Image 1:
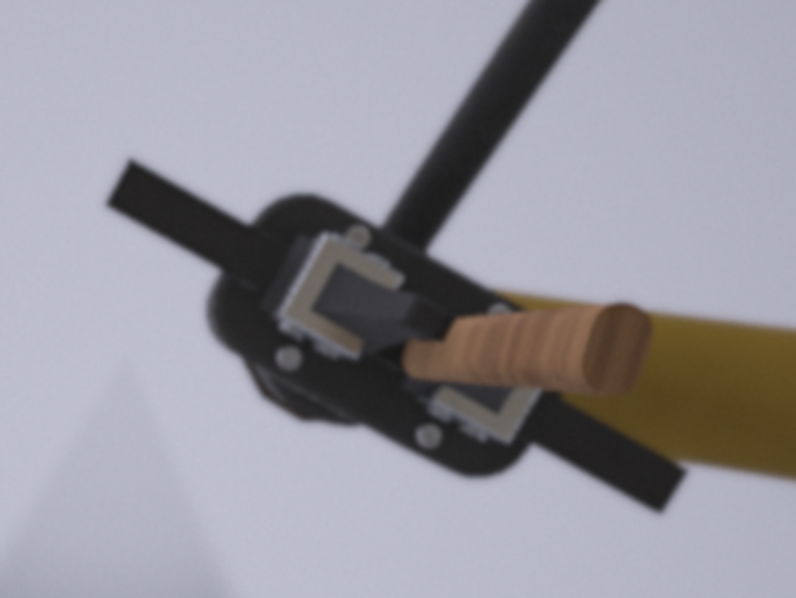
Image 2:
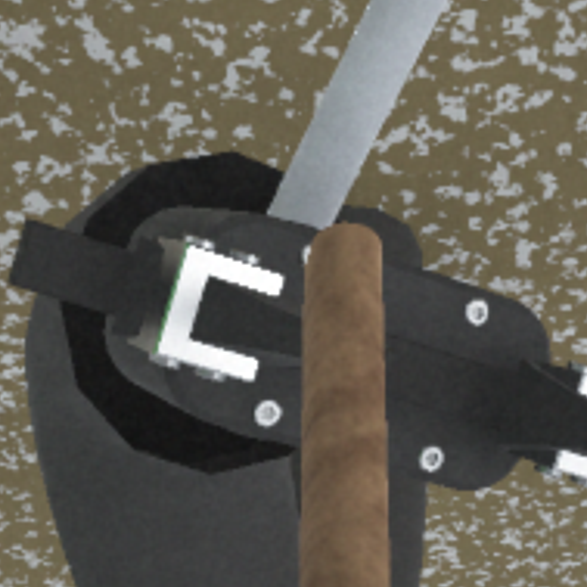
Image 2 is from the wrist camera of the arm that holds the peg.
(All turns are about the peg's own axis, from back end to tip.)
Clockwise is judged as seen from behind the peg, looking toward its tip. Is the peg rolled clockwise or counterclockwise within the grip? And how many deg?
Clockwise, 14 deg

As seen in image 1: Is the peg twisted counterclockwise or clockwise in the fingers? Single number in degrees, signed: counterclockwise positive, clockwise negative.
14
